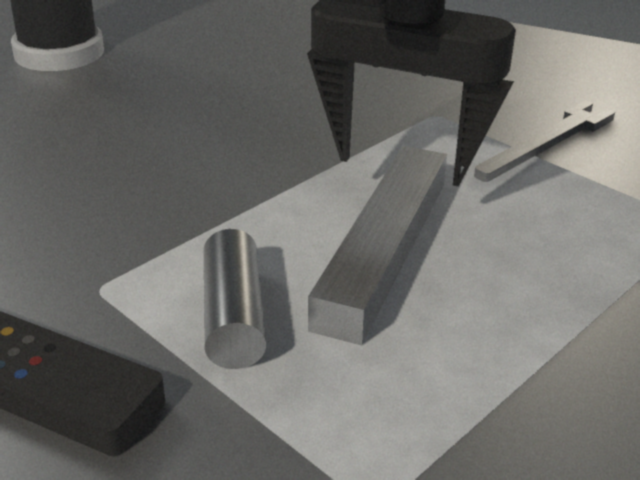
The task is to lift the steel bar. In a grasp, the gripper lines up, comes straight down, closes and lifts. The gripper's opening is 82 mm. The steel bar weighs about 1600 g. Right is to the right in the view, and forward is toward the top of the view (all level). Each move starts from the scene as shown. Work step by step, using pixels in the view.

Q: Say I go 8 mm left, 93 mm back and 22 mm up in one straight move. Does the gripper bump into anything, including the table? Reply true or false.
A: Path of the gripper's tip: [399, 171] to [400, 216]
Height above the table: 34 mm to 56 mm
Nothing is in the way.
Answer: false

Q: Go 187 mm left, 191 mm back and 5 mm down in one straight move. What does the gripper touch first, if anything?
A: Path of the gripper's tip: [399, 171] to [92, 350]
Height above the table: 34 mm to 29 mm
After 131 mm, a finger hits the solid steel rod at [212, 234].
Answer: The solid steel rod
